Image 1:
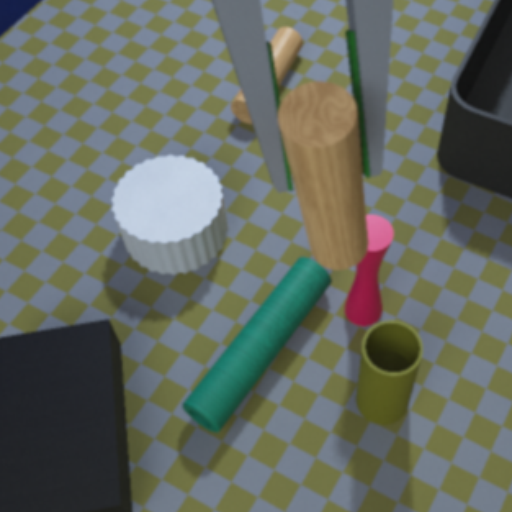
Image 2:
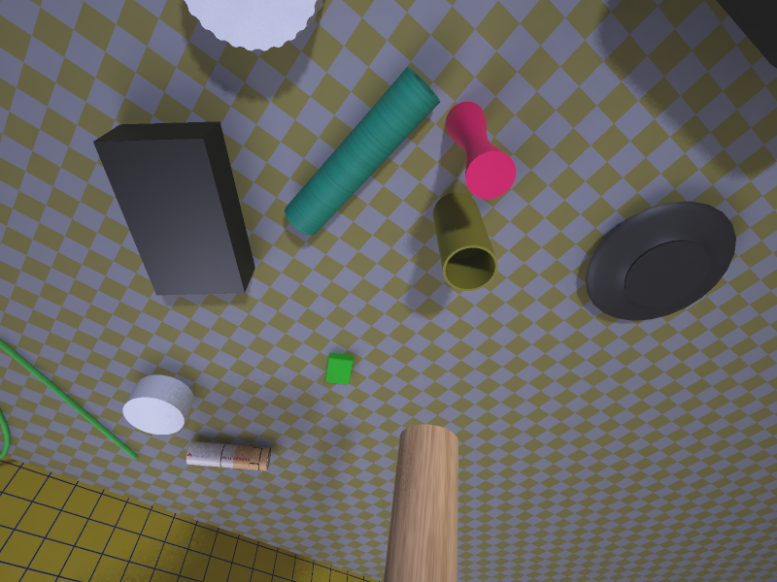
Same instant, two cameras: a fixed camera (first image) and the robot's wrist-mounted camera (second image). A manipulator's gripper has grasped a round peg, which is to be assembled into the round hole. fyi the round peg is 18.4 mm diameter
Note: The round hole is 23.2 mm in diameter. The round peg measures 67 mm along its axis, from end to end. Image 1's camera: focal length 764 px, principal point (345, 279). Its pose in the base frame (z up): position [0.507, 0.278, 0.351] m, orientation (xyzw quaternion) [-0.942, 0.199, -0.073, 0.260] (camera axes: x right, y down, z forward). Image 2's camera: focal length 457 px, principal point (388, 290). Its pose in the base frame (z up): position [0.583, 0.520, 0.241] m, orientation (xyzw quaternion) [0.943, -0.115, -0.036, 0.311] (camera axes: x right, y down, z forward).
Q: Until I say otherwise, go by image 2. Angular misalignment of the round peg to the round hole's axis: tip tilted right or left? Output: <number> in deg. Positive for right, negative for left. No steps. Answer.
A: 8
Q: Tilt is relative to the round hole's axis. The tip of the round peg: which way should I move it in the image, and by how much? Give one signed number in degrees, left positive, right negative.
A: 8°
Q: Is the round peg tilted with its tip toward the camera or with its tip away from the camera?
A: It's tilted 5° with its tip toward the camera.
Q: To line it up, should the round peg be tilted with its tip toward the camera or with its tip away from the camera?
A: Tilt it 5° with its tip away from the camera.
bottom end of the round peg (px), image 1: (339, 243)
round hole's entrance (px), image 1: (392, 347)
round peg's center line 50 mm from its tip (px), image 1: (324, 155)
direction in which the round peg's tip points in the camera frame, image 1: [0.07, 0.40, 0.91]
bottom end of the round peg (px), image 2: (428, 440)
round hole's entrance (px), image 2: (470, 269)
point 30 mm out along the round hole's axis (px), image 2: (480, 309)
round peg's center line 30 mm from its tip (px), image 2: (422, 543)
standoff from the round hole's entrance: 90.3 mm
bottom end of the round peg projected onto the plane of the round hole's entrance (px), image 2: (414, 276)
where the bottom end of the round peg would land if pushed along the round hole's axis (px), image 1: (333, 365)
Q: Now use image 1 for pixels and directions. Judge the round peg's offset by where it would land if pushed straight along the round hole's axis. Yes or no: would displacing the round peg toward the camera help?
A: No
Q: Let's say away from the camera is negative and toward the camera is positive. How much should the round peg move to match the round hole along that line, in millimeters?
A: -11.9 mm
